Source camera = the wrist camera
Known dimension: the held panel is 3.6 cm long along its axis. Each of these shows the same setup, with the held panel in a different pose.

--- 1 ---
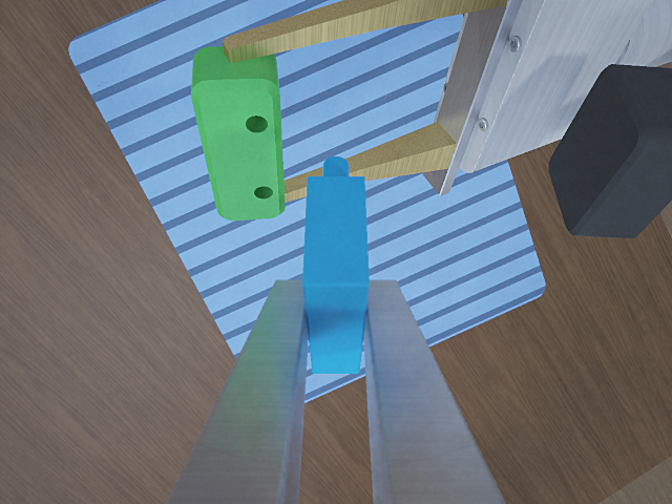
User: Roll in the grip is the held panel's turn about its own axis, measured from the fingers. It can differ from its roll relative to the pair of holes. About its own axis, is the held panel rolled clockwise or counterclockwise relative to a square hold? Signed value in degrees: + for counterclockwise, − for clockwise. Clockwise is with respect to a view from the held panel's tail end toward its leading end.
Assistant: 0
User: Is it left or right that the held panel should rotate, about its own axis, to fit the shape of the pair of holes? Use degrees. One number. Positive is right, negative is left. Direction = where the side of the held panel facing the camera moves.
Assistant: 3
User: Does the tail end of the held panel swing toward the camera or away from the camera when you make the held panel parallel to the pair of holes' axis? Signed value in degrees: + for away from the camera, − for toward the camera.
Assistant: 1
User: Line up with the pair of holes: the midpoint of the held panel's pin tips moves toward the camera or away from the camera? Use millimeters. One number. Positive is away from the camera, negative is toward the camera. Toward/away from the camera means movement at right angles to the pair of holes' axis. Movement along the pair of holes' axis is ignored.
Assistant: 11.0
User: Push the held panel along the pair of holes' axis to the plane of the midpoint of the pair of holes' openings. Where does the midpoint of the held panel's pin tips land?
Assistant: (323, 127)

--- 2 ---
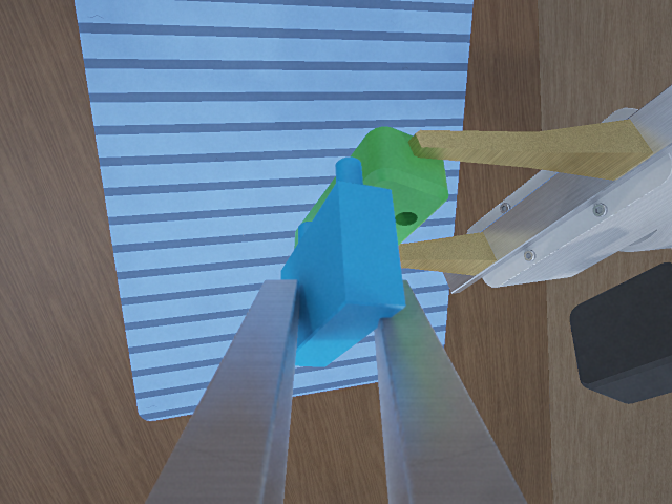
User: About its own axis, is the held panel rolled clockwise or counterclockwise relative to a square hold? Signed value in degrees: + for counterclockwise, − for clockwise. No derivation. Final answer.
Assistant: -21
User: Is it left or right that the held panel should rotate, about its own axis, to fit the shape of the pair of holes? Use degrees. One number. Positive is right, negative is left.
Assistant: 6
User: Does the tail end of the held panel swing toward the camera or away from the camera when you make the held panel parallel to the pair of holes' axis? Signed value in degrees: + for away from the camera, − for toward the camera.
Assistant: -6
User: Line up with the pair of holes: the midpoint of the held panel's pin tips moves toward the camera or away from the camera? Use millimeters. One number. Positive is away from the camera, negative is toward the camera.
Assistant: 23.5
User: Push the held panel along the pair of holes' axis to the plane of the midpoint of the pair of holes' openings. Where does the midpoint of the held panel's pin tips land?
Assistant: (326, 192)

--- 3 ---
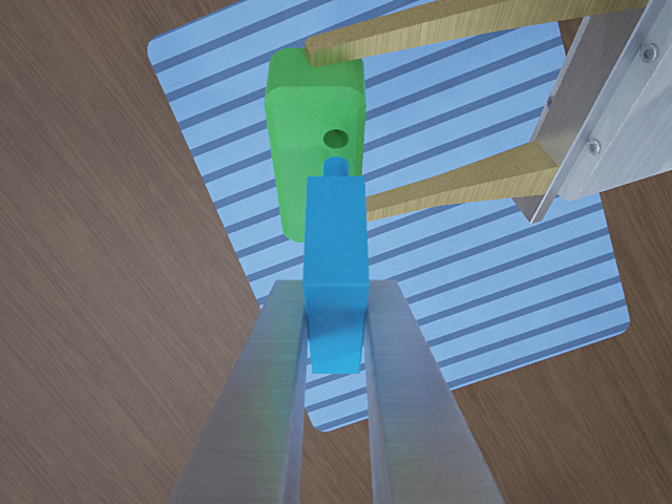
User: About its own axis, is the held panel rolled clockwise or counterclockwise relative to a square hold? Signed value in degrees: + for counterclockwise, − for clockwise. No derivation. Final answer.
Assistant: 0
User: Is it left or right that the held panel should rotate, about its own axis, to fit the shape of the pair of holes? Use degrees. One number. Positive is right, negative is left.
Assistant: 0
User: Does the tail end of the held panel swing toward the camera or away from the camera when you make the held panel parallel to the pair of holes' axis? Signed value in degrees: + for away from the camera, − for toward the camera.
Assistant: 0
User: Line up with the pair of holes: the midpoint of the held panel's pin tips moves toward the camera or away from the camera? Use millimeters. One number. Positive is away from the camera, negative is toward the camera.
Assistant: 0.0
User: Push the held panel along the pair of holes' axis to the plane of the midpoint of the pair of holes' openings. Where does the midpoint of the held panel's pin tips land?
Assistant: (335, 180)

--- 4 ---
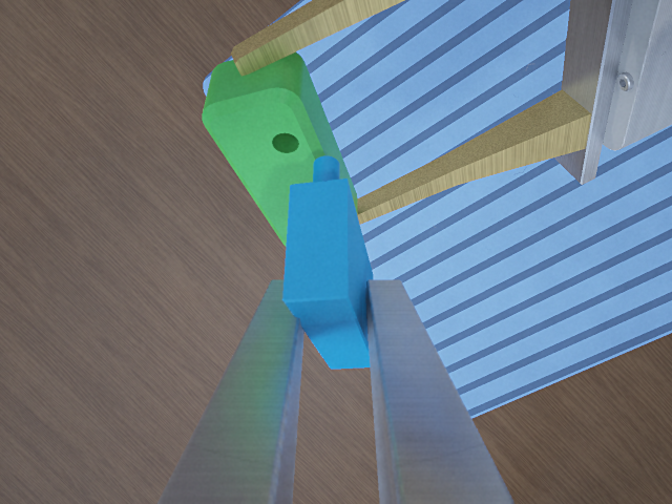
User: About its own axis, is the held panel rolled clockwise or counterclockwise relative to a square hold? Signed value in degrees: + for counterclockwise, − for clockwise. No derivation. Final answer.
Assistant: 11
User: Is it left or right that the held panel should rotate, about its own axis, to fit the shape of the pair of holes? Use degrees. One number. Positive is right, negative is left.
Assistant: -6
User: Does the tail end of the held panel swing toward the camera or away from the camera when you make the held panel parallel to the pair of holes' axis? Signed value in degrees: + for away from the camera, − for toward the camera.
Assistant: -5
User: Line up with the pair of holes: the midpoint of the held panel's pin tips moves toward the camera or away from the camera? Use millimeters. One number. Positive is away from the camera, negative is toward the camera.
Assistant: -1.4
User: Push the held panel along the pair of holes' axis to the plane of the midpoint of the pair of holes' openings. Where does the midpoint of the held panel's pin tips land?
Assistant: (338, 189)

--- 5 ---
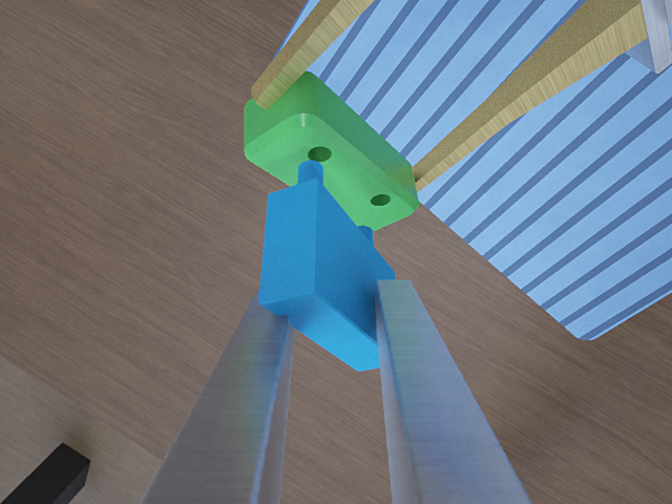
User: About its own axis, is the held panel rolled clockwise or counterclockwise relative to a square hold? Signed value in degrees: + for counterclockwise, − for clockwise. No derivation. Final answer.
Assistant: 27
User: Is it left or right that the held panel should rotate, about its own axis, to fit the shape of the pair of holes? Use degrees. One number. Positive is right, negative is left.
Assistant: -11
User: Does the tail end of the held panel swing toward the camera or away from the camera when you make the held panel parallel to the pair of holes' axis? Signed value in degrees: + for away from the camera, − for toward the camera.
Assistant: 4
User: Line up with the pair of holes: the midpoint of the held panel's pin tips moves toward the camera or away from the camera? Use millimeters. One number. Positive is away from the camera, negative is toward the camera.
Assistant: 6.7
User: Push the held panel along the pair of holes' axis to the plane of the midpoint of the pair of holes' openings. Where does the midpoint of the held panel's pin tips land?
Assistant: (335, 165)

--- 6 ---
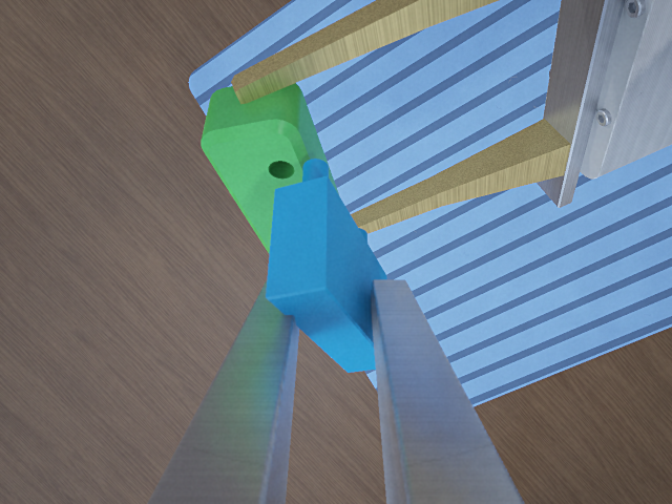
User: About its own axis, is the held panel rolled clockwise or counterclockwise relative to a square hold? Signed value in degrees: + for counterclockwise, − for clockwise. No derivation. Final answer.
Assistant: 21
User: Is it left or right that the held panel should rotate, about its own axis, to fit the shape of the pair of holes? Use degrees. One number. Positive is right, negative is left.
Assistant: 8
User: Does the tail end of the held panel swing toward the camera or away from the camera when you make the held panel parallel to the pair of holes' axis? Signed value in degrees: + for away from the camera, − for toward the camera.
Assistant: -1
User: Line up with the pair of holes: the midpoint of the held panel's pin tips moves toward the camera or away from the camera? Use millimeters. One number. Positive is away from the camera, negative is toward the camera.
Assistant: 3.7
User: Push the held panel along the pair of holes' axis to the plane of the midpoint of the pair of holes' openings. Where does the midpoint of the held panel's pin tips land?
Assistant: (338, 199)
